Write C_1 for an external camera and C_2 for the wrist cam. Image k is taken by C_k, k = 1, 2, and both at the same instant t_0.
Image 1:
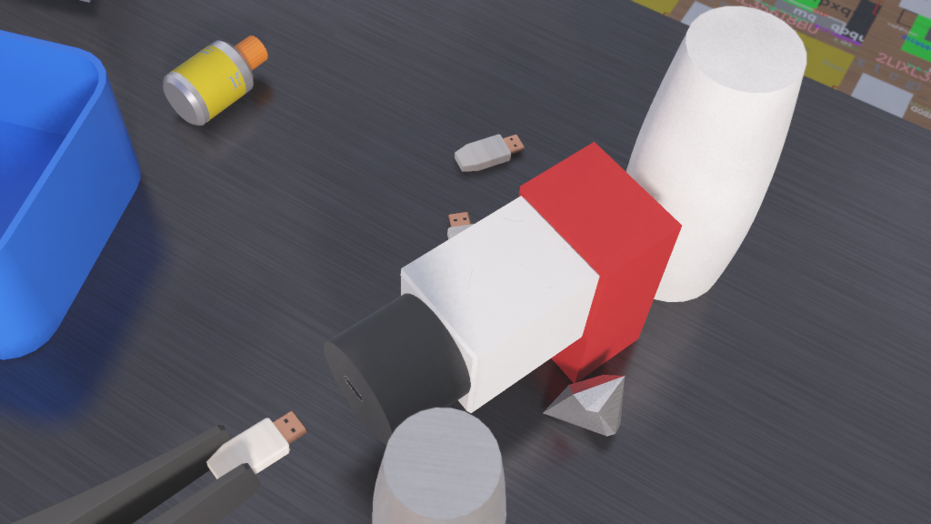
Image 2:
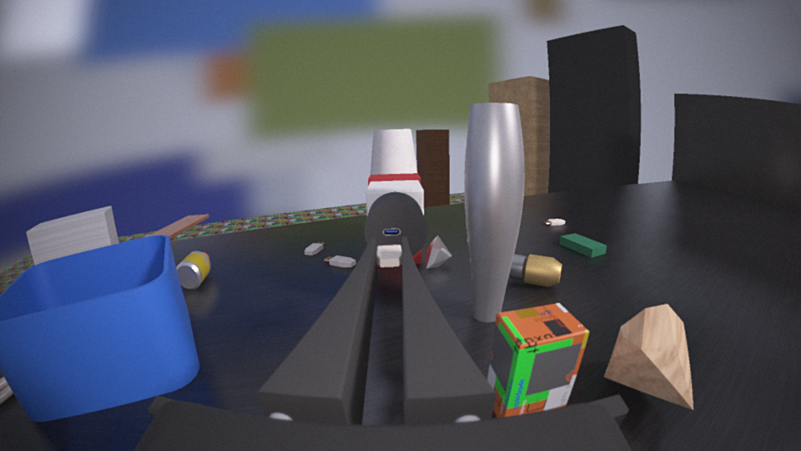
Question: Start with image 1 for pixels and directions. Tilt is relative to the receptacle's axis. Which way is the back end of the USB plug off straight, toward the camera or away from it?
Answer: Toward the camera, by 5°.
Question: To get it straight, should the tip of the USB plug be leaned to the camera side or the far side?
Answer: Lean it 5° to the camera side.
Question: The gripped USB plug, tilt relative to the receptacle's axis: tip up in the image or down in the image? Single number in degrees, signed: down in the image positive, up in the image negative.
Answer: 1
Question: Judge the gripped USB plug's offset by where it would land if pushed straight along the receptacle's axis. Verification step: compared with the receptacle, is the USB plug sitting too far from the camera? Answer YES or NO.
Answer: YES
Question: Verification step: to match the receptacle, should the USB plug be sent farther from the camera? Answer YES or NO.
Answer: NO
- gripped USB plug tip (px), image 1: (299, 421)
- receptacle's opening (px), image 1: (353, 388)
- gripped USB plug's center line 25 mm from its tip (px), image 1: (223, 469)
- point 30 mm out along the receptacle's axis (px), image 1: (264, 445)
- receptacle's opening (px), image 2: (391, 231)
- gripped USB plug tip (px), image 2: (388, 246)
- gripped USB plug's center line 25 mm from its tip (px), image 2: (389, 260)
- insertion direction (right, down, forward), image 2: [-0.02, -0.27, 0.96]
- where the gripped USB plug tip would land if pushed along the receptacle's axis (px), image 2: (389, 236)
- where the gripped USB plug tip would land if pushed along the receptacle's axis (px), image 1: (350, 388)
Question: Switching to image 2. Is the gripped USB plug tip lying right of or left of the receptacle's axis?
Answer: left
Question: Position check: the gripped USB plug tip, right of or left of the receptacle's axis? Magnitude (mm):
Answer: left, 1.3 mm
